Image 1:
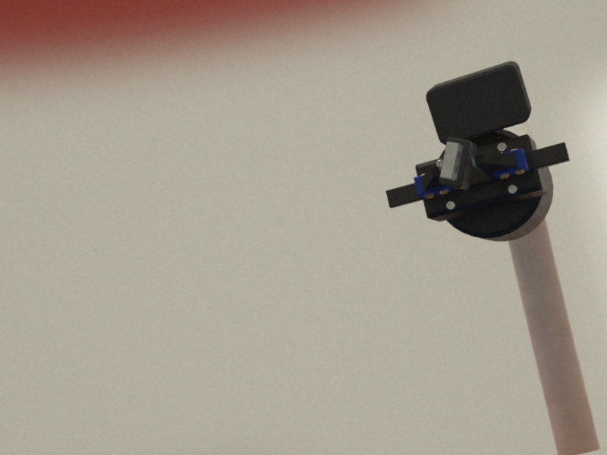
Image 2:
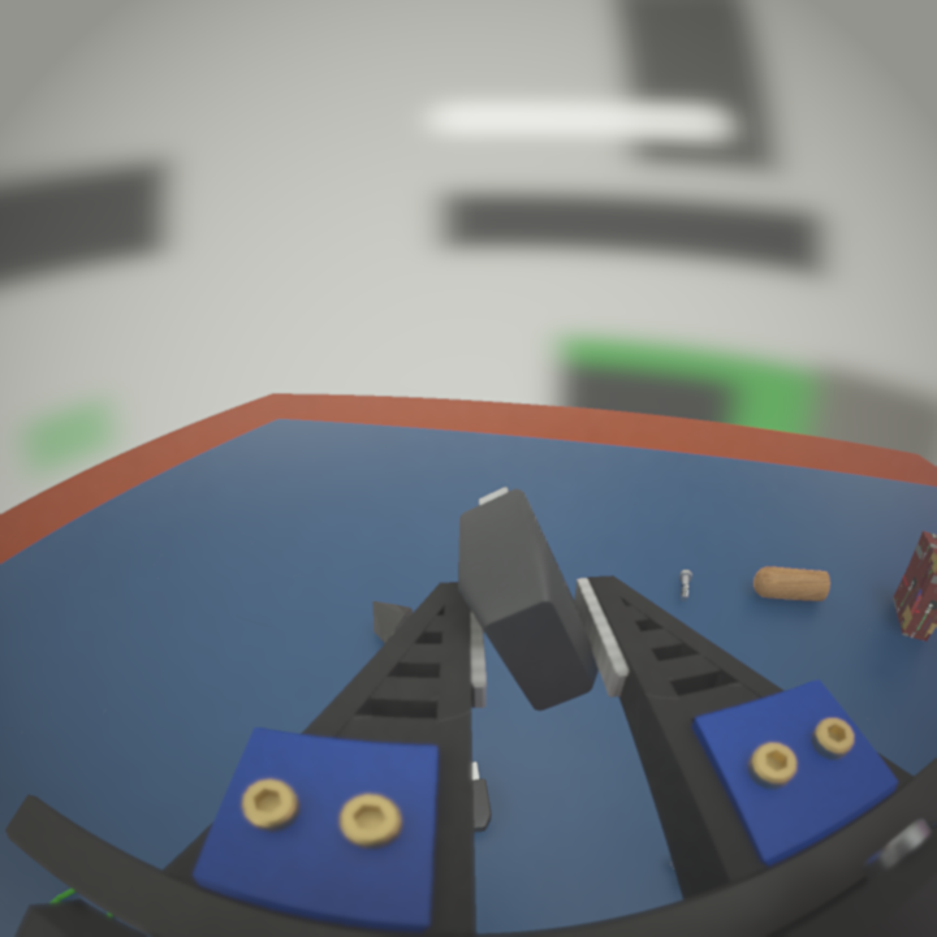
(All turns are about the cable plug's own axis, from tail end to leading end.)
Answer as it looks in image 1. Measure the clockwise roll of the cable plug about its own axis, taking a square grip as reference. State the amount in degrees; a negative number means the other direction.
26
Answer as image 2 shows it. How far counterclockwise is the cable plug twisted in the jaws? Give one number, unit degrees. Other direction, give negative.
26
